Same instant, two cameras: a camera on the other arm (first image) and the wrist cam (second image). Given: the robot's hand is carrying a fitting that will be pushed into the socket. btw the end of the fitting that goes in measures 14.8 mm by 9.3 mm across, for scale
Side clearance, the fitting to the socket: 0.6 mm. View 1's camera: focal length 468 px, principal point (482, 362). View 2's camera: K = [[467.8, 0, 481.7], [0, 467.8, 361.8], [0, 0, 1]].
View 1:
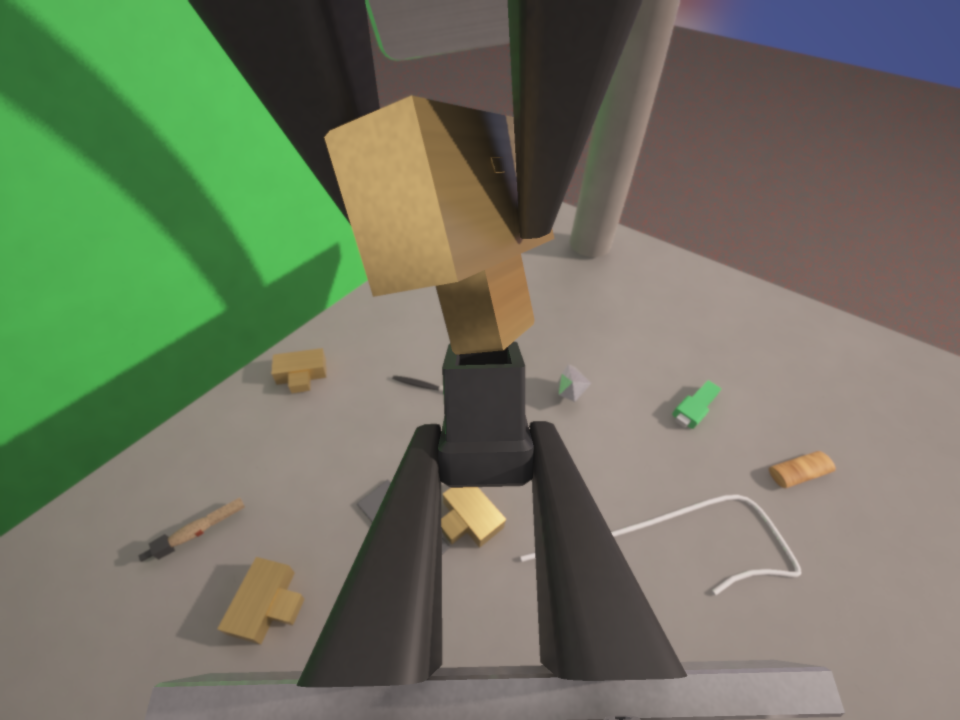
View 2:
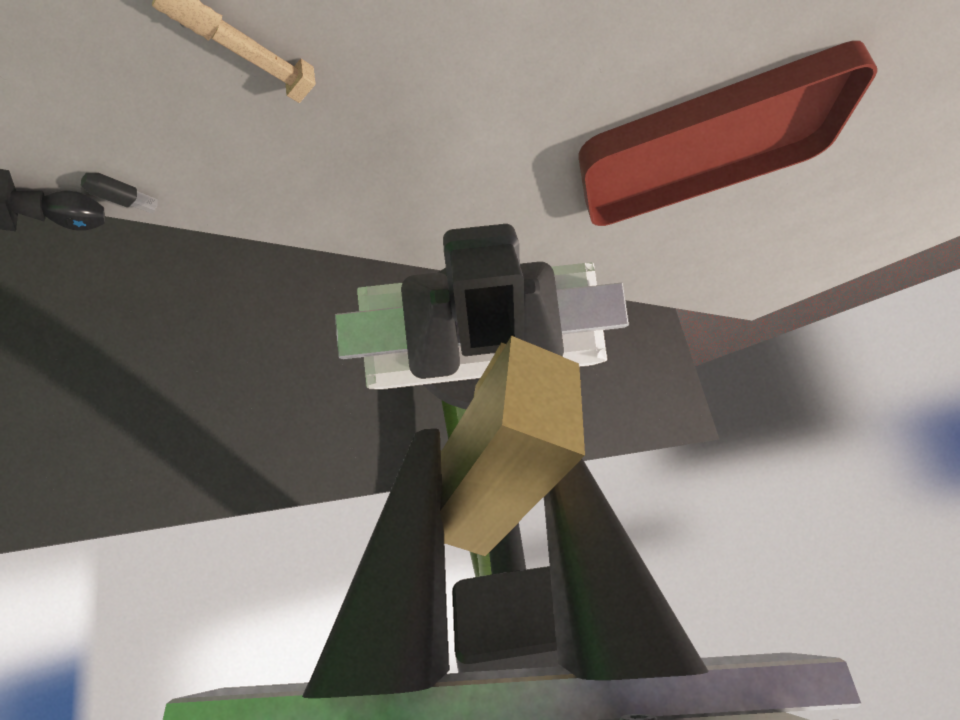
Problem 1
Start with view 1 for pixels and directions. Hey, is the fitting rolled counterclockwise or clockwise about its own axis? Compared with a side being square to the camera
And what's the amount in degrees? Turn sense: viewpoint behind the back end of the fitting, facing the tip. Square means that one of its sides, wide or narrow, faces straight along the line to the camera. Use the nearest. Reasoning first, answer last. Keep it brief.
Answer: Across its tip, its midline runs from (474, 341) to (519, 336)
Square to the camera, that would run from (471, 344) to (521, 333)
So it's rolled about 28° clockwise
So: Clockwise, 28°
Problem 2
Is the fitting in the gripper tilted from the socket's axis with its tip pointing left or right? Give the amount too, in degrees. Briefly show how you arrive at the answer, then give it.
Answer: Tip at (496, 338)
30 mm back along its center line: (454, 157)
If it were straight, that would be at (493, 152)
The difference has a component of 39.0 px left
At about 6.37 px/mm, that's 39.0 / 6.37 = 6.1 mm
Its back end leans asin(6.1 / 30) = 12° that way, so its tip points right
So: Right, 12°
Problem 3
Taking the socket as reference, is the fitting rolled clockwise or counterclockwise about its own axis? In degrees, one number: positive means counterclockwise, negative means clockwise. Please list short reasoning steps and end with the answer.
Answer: Across its tip, its midline runs from (474, 341) to (519, 336)
Matched to the socket, that would run from (471, 344) to (521, 333)
So it's rolled about 27° clockwise
So: -27
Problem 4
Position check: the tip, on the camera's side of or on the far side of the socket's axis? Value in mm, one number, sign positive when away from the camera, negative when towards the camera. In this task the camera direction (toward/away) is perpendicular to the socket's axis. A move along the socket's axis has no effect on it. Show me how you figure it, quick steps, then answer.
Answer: View 1: tip at (496, 338), socket at (483, 353)
View 2: tip at (506, 370), socket at (490, 317)
Let g be the gap along the axis, d the offset away from view 1's camera, and s the offset to the right in view 1
s ≈ 2.5 mm
In view 1 it looks 2.5 mm out along the axis: 0.97 g + 0.25 d = 2.5
In view 2 it looks 12.6 mm out along the axis: 0.58 g - 0.81 d + 0.09 s = 12.6
Solving: g = 5.5 mm, d = -11.3 mm
So: -11.3
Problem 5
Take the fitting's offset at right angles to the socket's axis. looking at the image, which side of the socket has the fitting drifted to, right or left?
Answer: right
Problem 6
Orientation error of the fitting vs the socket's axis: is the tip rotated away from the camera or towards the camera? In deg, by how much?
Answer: Away, 1°
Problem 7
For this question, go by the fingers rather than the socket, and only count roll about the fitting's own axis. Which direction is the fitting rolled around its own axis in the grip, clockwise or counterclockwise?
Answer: Clockwise
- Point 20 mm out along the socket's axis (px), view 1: (480, 251)
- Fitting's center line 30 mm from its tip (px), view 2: (494, 479)
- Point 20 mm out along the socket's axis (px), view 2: (502, 376)
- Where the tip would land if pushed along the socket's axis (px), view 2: (503, 355)
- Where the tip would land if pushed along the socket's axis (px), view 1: (496, 369)
